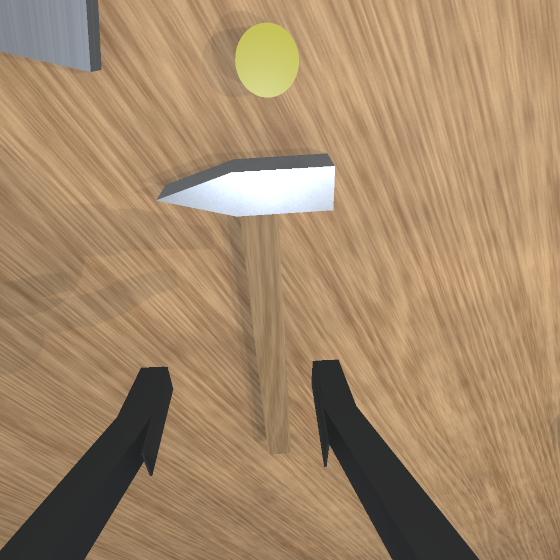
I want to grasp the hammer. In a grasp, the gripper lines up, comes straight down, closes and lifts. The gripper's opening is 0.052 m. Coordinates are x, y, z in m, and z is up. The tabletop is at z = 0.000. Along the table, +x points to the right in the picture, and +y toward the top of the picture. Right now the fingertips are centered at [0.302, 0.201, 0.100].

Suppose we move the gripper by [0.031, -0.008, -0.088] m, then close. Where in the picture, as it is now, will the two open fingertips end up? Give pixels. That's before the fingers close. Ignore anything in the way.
[256, 266] and [344, 263]

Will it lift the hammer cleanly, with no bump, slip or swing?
No.
